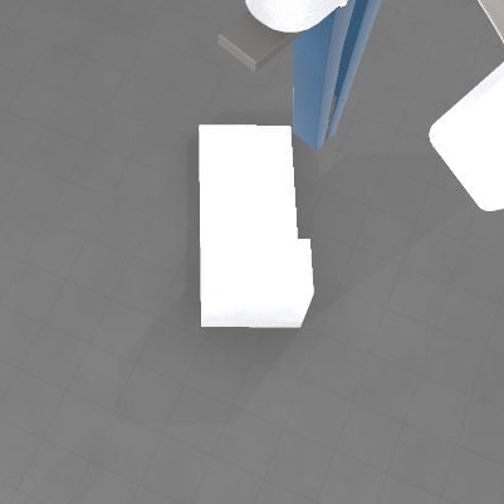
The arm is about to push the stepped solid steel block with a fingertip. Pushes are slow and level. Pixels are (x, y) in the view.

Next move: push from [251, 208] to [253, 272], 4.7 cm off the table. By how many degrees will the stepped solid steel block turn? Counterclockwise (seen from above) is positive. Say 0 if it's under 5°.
0
